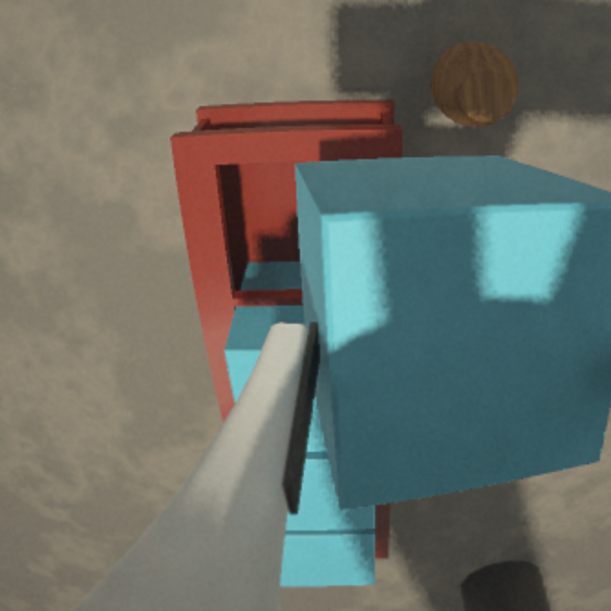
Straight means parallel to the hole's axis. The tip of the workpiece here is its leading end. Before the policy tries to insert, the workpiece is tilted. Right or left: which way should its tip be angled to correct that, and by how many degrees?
Right, 8 degrees
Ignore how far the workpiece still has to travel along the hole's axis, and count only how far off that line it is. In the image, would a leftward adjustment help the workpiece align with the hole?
Yes
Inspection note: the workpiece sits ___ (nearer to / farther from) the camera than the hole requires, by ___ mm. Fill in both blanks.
Nearer to, 18 mm
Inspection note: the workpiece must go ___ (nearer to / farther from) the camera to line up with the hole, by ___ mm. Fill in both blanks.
Farther from, 18 mm
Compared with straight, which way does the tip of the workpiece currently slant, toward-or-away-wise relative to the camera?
Away from the camera
